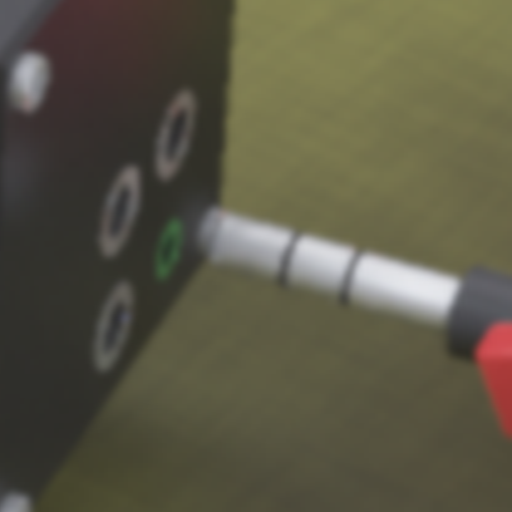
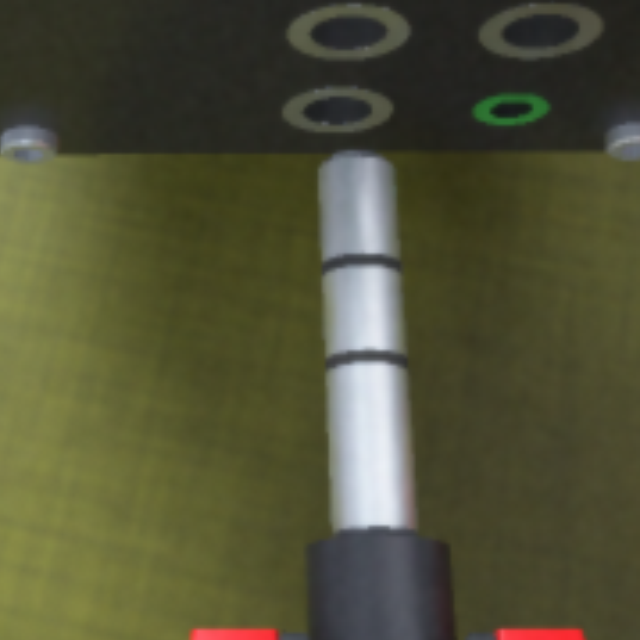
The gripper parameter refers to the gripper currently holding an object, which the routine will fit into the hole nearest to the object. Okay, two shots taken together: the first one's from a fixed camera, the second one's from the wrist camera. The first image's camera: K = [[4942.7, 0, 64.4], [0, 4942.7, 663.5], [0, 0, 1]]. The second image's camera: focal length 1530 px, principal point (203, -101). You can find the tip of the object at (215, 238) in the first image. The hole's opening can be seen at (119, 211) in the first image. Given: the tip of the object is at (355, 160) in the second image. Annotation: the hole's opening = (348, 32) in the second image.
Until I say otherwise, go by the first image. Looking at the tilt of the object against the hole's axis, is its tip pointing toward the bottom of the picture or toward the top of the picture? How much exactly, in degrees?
0°

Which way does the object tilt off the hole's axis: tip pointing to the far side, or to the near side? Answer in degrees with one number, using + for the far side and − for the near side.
0

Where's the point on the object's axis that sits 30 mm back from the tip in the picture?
(463, 310)

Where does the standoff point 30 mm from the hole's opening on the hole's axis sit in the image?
(364, 282)

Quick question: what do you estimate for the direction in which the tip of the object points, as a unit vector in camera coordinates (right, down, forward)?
[-0.92, -0.29, 0.28]

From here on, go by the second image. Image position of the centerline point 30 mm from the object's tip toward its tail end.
(376, 547)

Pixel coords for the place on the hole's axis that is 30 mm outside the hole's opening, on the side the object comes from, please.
(367, 382)

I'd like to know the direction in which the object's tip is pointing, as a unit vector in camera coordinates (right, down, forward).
[0.00, -0.85, 0.53]

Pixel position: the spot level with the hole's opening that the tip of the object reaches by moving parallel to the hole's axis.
(348, 32)

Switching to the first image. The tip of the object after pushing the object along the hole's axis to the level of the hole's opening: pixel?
(119, 211)
